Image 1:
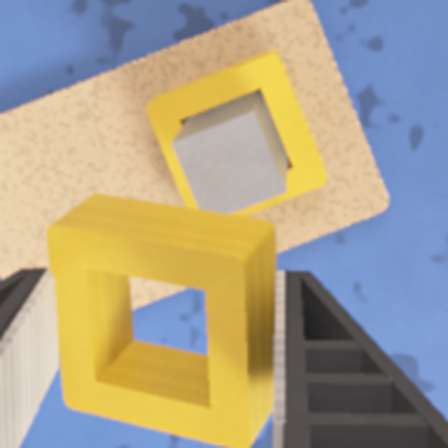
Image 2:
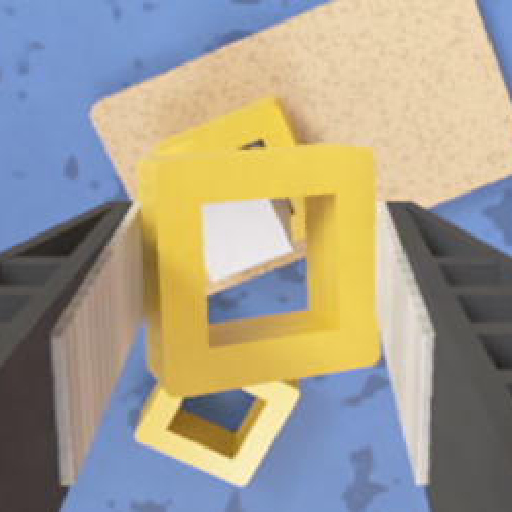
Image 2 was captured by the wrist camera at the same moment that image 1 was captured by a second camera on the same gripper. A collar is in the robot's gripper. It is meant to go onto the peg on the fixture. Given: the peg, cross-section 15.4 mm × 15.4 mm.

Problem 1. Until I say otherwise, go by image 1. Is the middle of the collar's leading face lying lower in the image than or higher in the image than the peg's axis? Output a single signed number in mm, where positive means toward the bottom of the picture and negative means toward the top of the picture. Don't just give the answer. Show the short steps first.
Leading end at (184, 297), peg at (229, 167)
Gap along the axis ≈ 36.7 mm
Pushed straight on, it lands at (209, 223)
Its miss has a component of 55.3 px toward the bottom of the picture
Scale that way ≈ 5.6 px/mm
Offset = 55.3 / 5.6 = 9.9 mm
Final answer: 9.9

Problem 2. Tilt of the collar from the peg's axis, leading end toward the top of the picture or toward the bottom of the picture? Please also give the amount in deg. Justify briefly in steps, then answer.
Leading end at (184, 297)
10 mm back along its center line: (149, 336)
If it were straight, that would be at (175, 324)
The difference has a component of 14.0 px toward the bottom of the picture
At about 7.53 px/mm, that's 14.0 / 7.53 = 1.9 mm
Its tail end leans asin(1.9 / 10) = 11° that way, so its leading end points toward the top of the picture
Final answer: 11° up

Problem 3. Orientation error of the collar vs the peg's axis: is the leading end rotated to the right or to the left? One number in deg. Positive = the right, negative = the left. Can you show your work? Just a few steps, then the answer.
Leading end at (184, 297)
10 mm back along its center line: (149, 336)
If it were straight, that would be at (175, 324)
The difference has a component of 27.9 px to the left
At about 7.83 px/mm, that's 27.9 / 7.83 = 3.6 mm
Its tail end leans asin(3.6 / 10) = 21° that way, so its leading end points to the right
Final answer: 21

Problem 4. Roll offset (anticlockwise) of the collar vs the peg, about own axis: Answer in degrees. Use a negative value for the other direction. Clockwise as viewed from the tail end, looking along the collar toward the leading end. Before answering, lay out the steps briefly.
Across its leading end, its midline runs from (97, 280) to (278, 315)
Matched to the peg, that would run from (106, 314) to (270, 277)
So it's rolled about 23° clockwise
Final answer: -23
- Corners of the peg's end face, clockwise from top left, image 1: (171, 143), (253, 110), (286, 191), (205, 223)
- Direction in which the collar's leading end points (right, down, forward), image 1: [0.35, -0.28, 0.89]
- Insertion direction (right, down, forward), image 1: [-0.01, -0.11, 0.99]
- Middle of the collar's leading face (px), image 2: (246, 254)
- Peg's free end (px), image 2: (235, 228)
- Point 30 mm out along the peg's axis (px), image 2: (225, 302)
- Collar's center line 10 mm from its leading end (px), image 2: (272, 268)
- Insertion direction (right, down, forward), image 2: [-0.02, -0.27, 0.96]
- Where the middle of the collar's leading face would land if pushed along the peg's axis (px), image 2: (253, 174)

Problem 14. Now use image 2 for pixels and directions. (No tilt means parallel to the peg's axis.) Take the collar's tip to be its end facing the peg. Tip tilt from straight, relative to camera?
14° away from the camera.

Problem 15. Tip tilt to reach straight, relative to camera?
14° toward the camera.

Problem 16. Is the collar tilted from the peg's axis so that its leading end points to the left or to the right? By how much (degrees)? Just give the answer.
19° left

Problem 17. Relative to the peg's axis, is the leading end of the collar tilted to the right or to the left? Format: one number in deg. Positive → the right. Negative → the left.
-19

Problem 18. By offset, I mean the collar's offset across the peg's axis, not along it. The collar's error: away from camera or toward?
Toward the camera.

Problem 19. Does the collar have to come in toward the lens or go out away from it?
out
